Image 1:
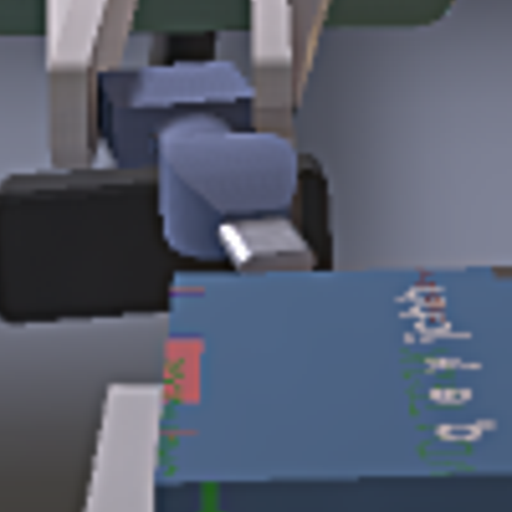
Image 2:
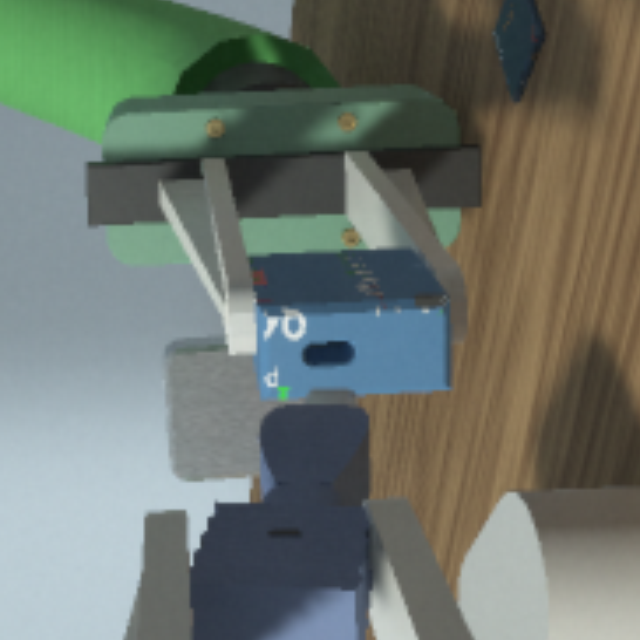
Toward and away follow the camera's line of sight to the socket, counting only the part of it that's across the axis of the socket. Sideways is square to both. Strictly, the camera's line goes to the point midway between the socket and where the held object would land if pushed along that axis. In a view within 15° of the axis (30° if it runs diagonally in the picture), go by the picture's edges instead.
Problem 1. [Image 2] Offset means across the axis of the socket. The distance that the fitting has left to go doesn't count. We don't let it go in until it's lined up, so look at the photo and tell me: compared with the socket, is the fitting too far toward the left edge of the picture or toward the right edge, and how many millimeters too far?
Toward the left edge, 2 mm
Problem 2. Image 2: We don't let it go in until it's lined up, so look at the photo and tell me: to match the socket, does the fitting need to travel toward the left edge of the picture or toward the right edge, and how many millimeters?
Toward the right edge, 2 mm
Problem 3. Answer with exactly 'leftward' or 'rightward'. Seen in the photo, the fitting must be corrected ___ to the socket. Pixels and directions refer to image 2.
rightward
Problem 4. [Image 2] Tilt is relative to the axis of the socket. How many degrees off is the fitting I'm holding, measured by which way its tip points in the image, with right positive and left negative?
11°
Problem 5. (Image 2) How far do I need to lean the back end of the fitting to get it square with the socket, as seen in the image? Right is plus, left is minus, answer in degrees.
11°
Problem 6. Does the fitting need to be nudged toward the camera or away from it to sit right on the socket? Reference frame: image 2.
Away from it
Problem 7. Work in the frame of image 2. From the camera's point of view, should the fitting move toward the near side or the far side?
Toward the far side.
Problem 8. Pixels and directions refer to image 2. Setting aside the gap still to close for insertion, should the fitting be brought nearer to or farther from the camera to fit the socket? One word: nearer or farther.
farther
